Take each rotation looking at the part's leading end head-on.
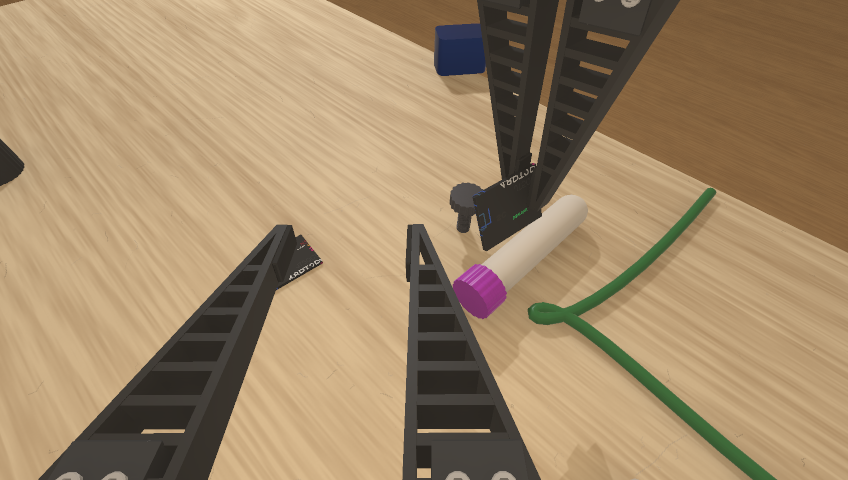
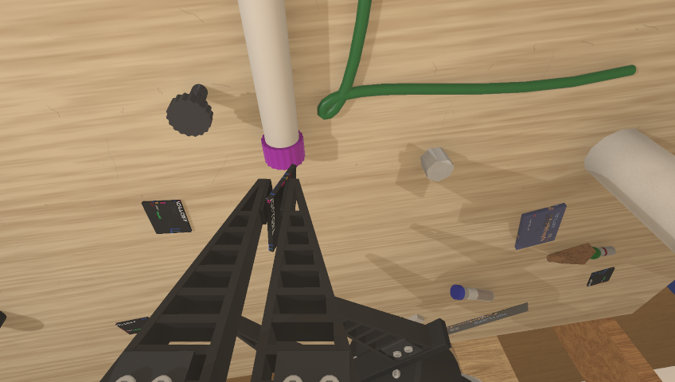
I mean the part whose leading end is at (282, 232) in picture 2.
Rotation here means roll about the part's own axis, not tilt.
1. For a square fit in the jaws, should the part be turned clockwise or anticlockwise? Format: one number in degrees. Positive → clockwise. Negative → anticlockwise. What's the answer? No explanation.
17.9
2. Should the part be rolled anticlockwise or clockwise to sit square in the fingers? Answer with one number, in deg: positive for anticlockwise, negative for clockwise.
-17.9
